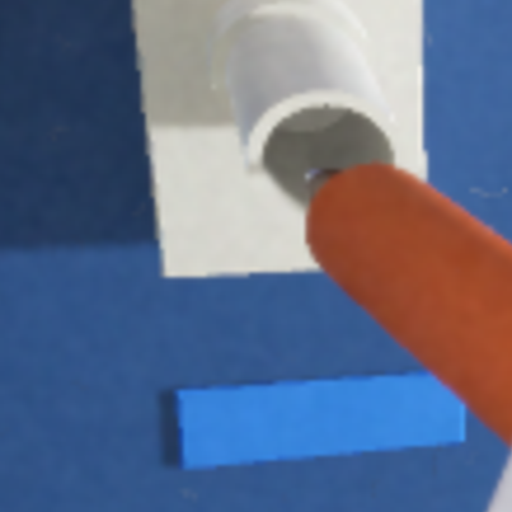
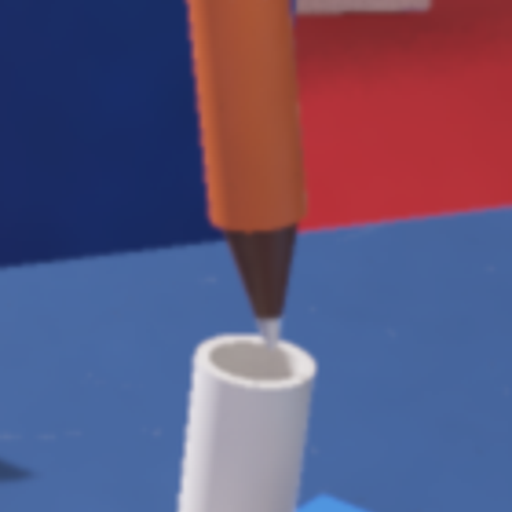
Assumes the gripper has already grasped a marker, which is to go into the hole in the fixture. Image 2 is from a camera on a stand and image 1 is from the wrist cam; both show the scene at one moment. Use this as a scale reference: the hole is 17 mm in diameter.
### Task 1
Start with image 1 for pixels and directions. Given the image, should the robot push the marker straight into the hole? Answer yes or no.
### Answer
No. Swing the marker's back end 12 degrees left, pivoting on its leading end. Move the marker 3 mm right. Then push it straight in.
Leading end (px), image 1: (312, 175)
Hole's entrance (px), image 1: (329, 162)
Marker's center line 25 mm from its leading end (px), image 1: (376, 228)
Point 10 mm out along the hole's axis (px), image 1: (338, 187)
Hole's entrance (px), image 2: (255, 361)
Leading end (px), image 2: (271, 348)
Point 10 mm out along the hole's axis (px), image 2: (262, 308)
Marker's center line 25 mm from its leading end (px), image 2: (259, 209)
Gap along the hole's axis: 3 mm
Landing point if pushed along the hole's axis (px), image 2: (269, 364)
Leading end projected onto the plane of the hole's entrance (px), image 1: (309, 167)
